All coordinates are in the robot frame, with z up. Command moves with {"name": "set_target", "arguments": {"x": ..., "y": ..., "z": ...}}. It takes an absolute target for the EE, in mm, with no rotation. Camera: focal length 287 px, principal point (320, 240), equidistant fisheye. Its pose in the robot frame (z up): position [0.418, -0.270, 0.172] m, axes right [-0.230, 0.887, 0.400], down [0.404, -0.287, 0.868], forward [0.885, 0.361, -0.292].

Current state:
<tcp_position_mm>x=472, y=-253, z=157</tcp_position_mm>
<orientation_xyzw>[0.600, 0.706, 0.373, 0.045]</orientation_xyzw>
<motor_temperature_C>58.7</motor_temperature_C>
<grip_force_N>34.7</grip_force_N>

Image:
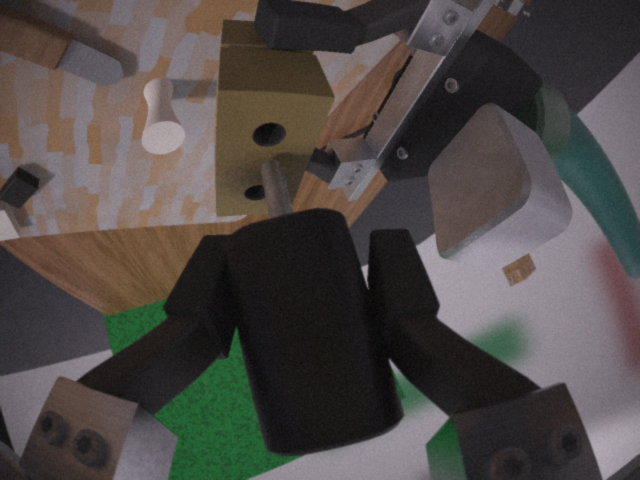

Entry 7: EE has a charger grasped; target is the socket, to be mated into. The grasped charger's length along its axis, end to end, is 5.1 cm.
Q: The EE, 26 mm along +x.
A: {"name": "set_target", "arguments": {"x": 498, "y": -253, "z": 157}}
